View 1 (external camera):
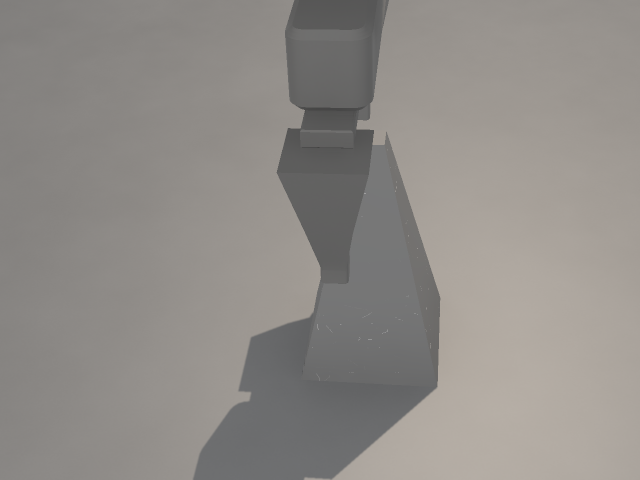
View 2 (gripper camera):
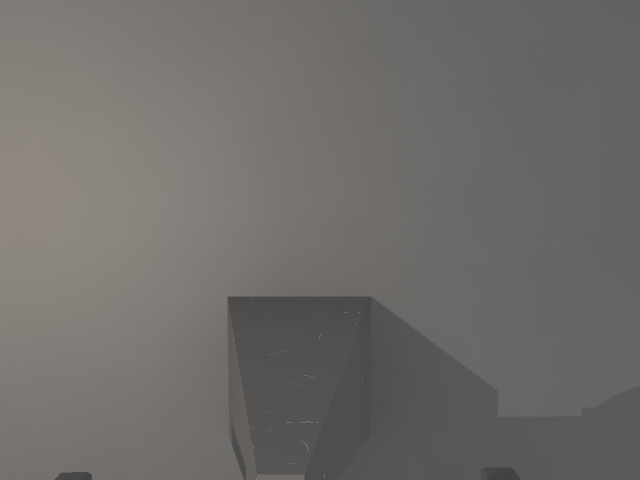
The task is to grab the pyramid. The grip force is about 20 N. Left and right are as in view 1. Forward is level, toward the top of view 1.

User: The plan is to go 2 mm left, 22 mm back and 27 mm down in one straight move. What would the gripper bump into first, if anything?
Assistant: Nothing
